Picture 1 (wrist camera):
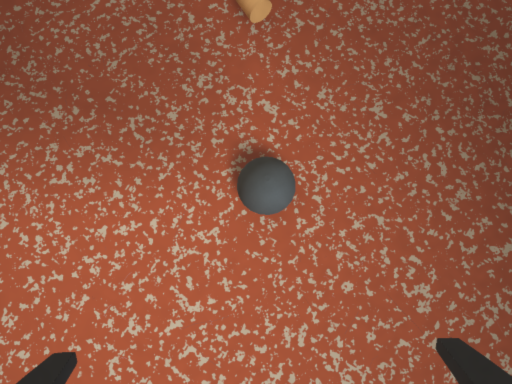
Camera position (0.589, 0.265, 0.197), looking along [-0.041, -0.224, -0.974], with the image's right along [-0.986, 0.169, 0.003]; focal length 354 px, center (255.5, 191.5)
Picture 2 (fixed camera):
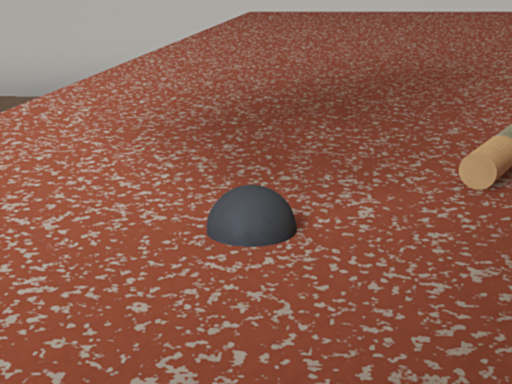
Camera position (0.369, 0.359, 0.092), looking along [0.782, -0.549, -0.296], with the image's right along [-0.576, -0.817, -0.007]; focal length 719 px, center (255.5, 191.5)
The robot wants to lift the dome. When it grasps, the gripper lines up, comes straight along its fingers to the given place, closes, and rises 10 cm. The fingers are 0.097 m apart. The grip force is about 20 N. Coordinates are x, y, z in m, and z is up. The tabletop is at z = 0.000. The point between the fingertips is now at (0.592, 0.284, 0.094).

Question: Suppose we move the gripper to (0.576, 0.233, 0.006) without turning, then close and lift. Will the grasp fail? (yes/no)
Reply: yes

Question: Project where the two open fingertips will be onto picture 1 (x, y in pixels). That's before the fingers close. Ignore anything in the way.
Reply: (179, 214) and (357, 208)

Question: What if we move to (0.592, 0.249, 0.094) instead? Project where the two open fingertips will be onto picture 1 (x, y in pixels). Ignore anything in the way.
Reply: (69, 228) and (402, 217)

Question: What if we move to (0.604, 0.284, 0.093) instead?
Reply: (32, 364) and (390, 350)

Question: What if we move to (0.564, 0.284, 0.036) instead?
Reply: (207, 314) and (430, 306)
